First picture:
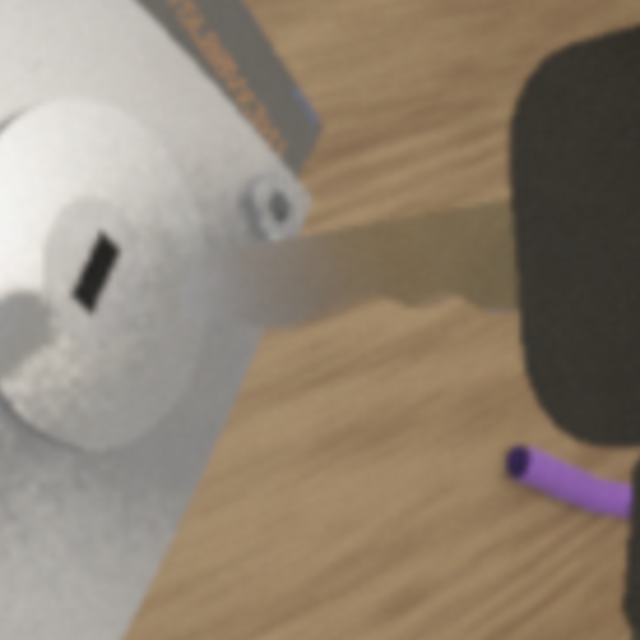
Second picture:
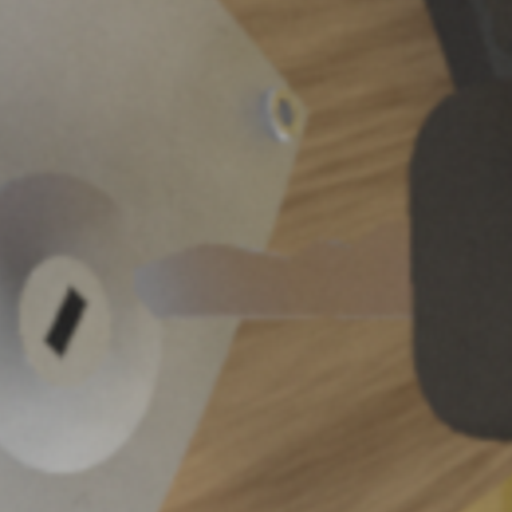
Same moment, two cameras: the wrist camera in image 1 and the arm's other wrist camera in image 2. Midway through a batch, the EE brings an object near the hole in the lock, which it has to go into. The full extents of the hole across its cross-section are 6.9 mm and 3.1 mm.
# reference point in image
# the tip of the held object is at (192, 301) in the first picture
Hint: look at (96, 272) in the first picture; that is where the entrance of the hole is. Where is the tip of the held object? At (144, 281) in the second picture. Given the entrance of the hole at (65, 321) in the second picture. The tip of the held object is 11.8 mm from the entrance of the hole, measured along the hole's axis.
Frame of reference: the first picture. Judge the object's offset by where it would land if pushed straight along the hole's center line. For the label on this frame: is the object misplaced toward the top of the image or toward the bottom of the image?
Bottom

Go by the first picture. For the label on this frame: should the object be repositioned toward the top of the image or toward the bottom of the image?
Top

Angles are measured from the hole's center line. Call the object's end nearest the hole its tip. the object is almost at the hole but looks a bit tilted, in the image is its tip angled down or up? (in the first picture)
its tip is angled down.

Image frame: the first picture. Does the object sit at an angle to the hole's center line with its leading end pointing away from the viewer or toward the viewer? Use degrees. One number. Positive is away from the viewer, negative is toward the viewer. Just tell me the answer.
-1

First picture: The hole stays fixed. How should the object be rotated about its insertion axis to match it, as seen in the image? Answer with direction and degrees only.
clockwise 34 degrees
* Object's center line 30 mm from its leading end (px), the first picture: (504, 259)
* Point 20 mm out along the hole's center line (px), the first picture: (264, 252)
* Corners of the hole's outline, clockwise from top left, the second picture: (70, 283), (88, 302), (61, 360), (42, 341)
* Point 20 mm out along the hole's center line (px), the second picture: (208, 312)
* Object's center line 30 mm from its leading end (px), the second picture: (402, 267)
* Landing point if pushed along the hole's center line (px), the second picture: (64, 289)
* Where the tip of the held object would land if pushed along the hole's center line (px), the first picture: (97, 309)
